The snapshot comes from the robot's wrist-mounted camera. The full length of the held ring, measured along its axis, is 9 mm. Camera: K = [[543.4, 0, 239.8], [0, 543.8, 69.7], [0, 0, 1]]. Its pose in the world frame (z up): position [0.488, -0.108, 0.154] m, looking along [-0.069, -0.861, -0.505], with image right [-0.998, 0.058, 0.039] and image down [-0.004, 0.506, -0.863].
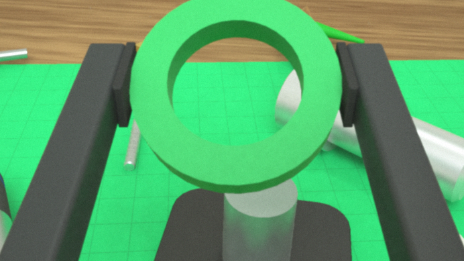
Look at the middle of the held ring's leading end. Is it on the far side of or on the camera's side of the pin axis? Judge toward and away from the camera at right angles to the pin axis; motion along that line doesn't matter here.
Camera's side
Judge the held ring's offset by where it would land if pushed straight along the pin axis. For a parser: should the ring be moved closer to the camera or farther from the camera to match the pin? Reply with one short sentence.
It should be moved farther from the camera.
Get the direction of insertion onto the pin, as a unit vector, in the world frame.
[0.00, 0.00, -1.00]
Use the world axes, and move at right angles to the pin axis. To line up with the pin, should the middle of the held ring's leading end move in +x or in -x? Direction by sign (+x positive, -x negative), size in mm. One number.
-10.3
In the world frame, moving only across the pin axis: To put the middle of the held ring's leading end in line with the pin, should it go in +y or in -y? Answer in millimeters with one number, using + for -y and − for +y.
15.6
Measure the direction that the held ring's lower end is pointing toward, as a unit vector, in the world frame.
[-0.10, -0.57, -0.82]
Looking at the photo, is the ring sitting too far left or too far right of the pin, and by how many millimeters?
Too far left, 8.5 mm
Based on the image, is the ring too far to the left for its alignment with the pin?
Yes
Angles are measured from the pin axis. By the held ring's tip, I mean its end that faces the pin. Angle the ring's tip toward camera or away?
toward
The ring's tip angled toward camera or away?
away
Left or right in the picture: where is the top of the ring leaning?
Left
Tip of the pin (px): (261, 190)
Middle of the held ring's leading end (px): (236, 94)
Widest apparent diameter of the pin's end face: 73 px
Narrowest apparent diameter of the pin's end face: 50 px
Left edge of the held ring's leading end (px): (138, 89)
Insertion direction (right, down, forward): [-0.04, 0.86, 0.50]
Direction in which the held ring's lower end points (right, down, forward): [0.03, 0.42, 0.91]
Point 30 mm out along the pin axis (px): (267, 113)
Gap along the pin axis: 46.7 mm
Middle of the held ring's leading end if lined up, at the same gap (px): (270, 63)
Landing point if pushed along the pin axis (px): (231, 227)
